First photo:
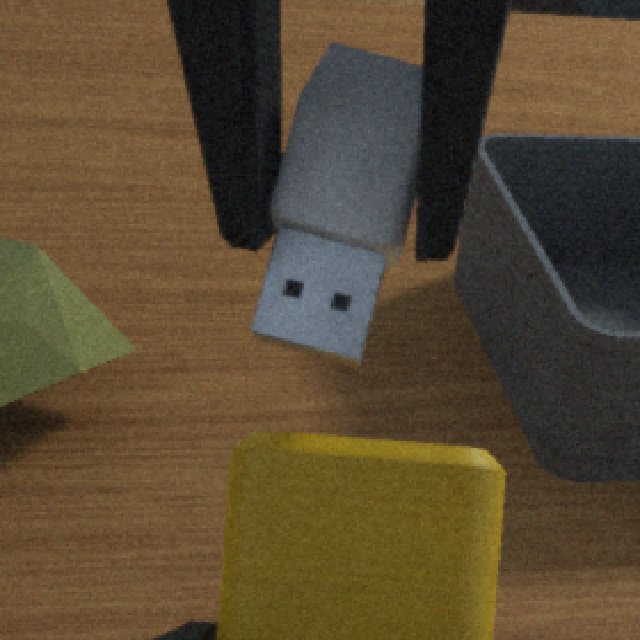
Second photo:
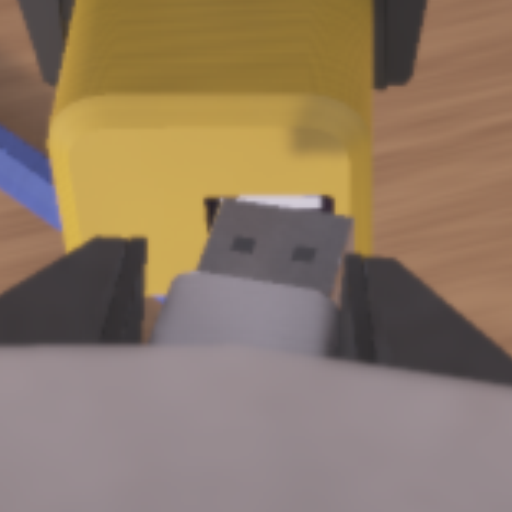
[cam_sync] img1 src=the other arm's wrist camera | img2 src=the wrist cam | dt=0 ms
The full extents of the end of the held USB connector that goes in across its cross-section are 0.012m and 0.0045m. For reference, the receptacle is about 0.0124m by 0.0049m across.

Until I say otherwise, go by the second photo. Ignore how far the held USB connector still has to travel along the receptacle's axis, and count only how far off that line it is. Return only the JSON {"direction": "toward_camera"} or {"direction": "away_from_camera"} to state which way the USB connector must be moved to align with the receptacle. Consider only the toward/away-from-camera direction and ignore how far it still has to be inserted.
{"direction": "away_from_camera"}
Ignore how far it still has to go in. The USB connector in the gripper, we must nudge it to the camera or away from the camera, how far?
Away from the camera, 8 mm.
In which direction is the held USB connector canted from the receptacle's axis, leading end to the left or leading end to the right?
Right
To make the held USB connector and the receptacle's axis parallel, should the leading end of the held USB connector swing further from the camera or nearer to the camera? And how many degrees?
Further, 1°
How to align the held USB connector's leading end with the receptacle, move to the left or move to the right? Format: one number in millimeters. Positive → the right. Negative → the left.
-2
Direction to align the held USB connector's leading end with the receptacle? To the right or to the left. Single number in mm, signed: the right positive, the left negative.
-2
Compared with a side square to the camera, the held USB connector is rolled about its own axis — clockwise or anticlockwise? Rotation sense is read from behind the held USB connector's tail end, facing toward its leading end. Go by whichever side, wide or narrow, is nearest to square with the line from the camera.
Anticlockwise
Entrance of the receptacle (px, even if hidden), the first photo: (322, 444)
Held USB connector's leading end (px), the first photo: (305, 351)
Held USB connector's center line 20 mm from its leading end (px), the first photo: (353, 171)
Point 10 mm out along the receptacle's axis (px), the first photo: (329, 357)
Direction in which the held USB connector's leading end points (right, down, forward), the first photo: [-0.26, 0.96, 0.04]
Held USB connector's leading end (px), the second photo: (288, 223)
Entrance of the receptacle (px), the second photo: (270, 215)
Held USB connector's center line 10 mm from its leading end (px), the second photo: (262, 303)
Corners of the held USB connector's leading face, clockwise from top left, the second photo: (222, 194), (355, 215), (354, 252), (223, 232)
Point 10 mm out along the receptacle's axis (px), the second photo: (265, 289)
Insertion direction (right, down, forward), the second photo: [0.02, -0.68, 0.73]
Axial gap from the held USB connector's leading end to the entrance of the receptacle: 9 mm
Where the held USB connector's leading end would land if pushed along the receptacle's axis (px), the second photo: (292, 155)
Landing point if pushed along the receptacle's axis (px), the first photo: (299, 435)
